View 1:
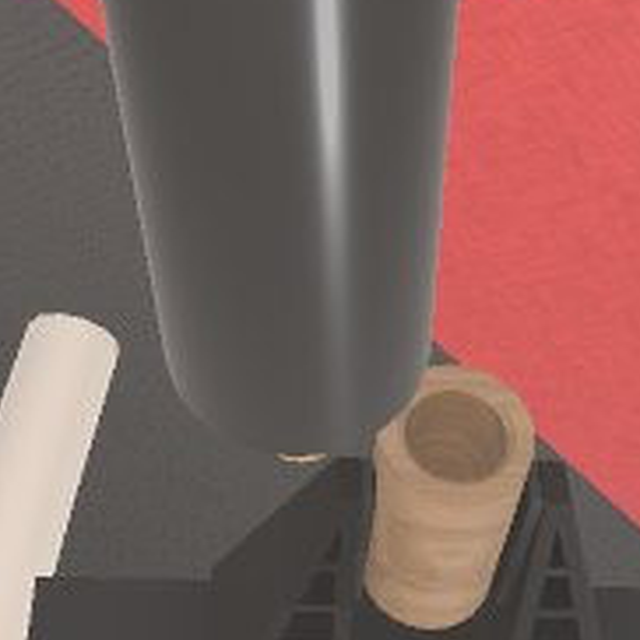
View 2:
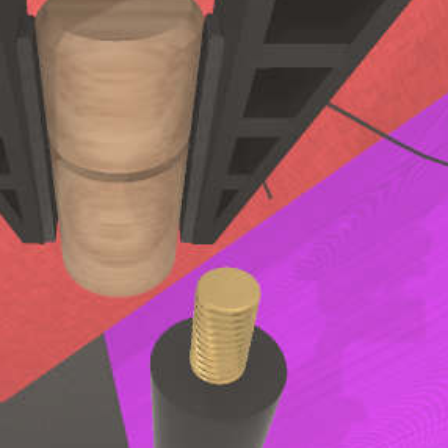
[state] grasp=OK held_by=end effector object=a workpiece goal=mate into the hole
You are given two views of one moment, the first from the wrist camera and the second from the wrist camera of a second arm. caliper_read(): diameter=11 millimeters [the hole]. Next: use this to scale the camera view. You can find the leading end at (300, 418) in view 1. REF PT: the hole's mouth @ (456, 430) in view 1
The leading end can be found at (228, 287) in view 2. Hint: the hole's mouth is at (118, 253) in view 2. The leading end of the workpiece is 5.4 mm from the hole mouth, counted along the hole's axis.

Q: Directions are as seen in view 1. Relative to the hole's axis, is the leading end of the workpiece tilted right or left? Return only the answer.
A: Right
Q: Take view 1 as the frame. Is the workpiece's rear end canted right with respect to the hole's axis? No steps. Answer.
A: No
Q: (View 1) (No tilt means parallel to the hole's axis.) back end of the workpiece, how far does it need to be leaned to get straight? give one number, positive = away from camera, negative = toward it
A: +7°
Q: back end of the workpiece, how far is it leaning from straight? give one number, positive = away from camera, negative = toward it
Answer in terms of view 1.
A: -7°
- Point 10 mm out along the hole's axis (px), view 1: (468, 379)
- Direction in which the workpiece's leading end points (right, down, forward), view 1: [0.06, 0.58, 0.81]
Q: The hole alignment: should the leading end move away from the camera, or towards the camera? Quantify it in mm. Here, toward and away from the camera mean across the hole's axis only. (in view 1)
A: Away, 4.9 mm
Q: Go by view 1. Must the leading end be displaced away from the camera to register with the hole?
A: Yes
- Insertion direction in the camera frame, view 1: [0.01, 0.67, 0.75]
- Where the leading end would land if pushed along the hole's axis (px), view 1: (299, 444)
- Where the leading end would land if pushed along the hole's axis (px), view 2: (234, 263)
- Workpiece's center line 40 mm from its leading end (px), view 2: (208, 426)
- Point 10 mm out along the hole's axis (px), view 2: (118, 296)
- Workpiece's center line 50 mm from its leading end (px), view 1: (285, 117)
